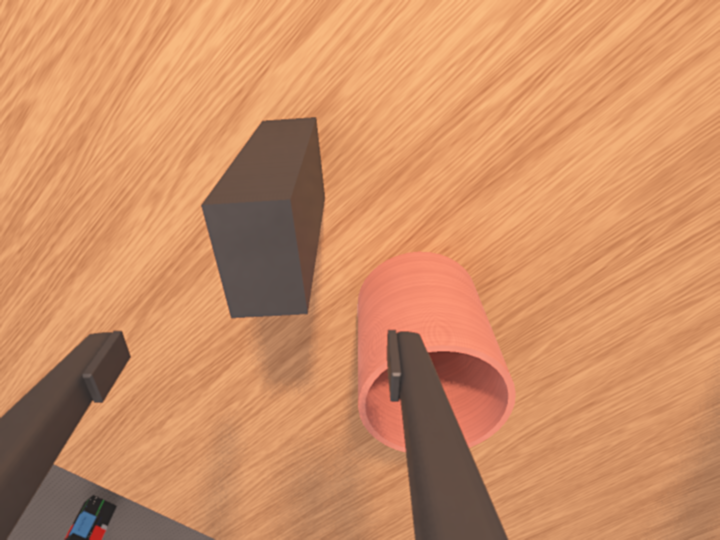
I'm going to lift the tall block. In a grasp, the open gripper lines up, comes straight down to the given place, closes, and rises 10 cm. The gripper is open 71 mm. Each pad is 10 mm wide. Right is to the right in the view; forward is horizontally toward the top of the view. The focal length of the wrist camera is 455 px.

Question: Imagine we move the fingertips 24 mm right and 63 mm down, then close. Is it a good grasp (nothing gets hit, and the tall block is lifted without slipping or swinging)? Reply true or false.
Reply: false

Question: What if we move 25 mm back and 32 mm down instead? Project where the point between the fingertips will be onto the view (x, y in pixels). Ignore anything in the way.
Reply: (281, 337)

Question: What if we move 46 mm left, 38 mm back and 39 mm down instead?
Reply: (170, 350)

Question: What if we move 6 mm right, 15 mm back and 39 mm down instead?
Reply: (299, 305)

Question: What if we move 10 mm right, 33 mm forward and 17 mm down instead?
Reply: (290, 206)
